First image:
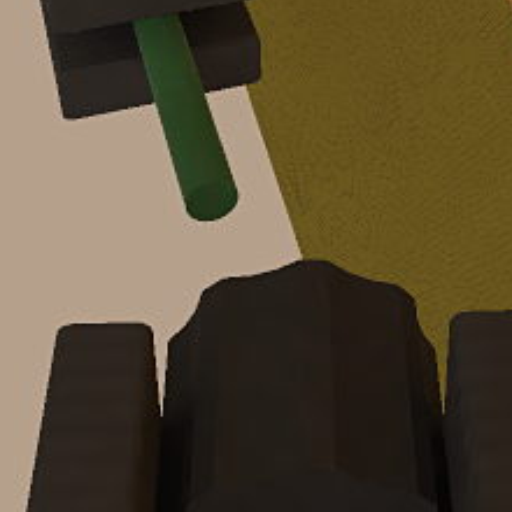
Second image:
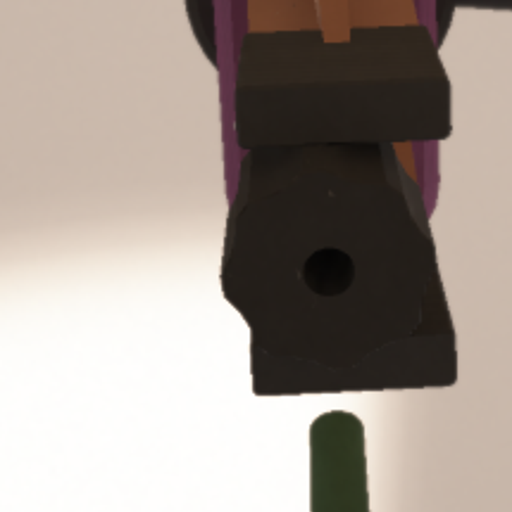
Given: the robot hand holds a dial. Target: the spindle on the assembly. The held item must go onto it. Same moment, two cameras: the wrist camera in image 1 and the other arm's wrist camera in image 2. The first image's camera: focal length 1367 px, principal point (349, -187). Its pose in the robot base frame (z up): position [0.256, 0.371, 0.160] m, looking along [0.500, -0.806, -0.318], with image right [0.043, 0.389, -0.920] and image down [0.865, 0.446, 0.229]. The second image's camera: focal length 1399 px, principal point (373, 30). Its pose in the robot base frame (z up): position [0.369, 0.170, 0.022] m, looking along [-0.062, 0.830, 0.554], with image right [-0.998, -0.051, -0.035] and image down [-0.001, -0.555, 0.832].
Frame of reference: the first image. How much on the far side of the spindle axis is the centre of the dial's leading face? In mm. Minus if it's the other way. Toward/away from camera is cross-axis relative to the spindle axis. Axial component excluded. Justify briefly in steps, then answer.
The first image: leading end at (301, 351), spindle at (212, 201)
The second image: leading end at (329, 272), spindle at (336, 430)
Let g be the gap along the axis, d the offset away from the first image's camera, and s the offset to the right in the first image
s ≈ 3.8 mm
In the first image it looks 15.7 mm out along the axis: 0.71 g + 0.7 d - 0.01 s = 15.7
In the second image it looks -0.1 mm across the axis (right is positive): -0.98 d + 0.19 s = -0.1
Solving: g = 21.3 mm, d = 0.8 mm
=> 0.8
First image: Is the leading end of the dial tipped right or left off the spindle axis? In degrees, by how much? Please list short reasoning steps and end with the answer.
Leading end at (301, 351)
10 mm back along its center line: (303, 446)
If it were straight, that would be at (332, 441)
The difference has a component of 29.7 px left
At about 11.56 px/mm, that's 29.7 / 11.56 = 2.6 mm
Its rear end leans asin(2.6 / 10) = 15° that way, so its leading end points right
=> 15 deg right
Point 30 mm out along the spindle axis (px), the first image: (286, 440)
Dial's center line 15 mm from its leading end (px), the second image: (325, 224)
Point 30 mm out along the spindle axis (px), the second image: (329, 252)
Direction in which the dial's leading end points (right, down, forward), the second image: [0.06, 0.23, -0.97]
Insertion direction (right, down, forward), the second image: [0.05, 0.48, -0.88]
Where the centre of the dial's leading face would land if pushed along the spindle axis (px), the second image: (334, 402)
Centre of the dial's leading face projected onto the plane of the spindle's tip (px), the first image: (247, 193)
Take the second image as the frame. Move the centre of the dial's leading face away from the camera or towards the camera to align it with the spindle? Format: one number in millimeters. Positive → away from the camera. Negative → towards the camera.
3.9
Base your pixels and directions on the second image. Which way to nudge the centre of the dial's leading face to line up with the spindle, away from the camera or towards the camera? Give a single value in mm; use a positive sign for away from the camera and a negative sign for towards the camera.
3.9
